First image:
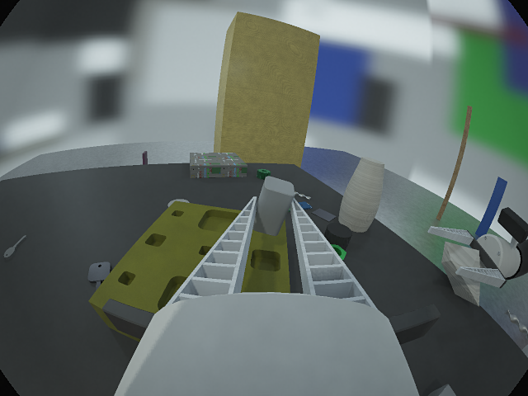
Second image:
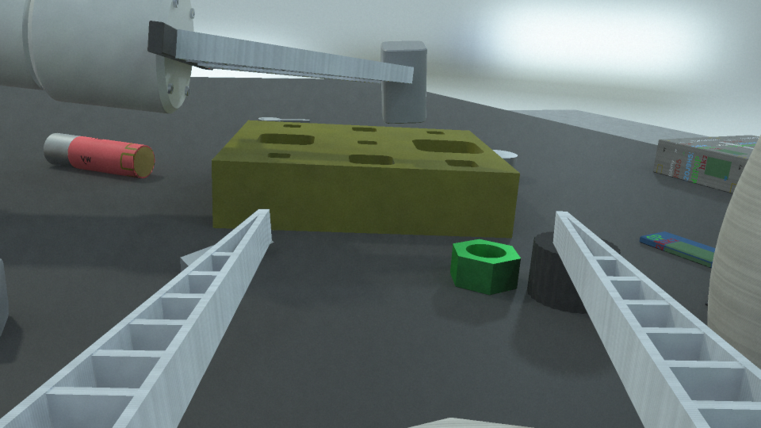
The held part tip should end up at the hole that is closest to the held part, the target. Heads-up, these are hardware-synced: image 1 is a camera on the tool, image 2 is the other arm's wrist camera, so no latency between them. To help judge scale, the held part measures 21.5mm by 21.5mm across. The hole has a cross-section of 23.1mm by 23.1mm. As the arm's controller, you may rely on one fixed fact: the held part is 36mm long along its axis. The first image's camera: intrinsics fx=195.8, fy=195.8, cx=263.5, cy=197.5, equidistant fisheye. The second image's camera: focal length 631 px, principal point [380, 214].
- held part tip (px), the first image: [265, 225]
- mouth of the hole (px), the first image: [265, 259]
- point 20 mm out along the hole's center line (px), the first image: [269, 239]
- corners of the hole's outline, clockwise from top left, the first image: [252, 248], [280, 252], [280, 272], [249, 268]
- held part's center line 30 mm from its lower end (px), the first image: [277, 192]
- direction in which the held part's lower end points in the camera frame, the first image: [-0.28, 0.83, 0.48]
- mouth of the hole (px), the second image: [371, 159]
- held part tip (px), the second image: [403, 117]
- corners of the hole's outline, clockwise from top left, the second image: [348, 154], [391, 155], [395, 165], [349, 163]
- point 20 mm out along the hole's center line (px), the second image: [373, 120]
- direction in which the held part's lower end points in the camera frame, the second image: [0.01, 0.89, 0.45]
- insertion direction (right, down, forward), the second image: [-0.06, 0.96, 0.29]
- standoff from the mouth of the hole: 22.0 mm
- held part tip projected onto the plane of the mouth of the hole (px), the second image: [400, 159]
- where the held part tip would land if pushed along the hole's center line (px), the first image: [261, 246]
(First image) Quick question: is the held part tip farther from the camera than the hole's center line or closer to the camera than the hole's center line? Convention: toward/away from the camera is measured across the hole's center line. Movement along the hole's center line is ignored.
farther
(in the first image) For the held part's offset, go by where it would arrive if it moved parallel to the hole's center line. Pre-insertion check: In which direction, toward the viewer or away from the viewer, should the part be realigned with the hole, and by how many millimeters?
Toward the viewer, 15.3 mm
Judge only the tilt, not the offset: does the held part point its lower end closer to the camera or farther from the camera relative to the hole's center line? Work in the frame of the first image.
farther
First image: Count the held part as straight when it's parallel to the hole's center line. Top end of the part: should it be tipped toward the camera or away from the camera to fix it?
away
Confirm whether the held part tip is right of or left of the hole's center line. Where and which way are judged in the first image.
left
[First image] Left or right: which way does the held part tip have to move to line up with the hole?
right
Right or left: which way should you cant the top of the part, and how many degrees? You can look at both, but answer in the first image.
Left, 10 degrees
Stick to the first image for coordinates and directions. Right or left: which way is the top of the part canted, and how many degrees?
Right, 10 degrees
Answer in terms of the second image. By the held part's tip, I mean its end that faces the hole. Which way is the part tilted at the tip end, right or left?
Right
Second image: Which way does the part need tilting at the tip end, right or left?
Left
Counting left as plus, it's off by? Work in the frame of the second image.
-15.2 mm
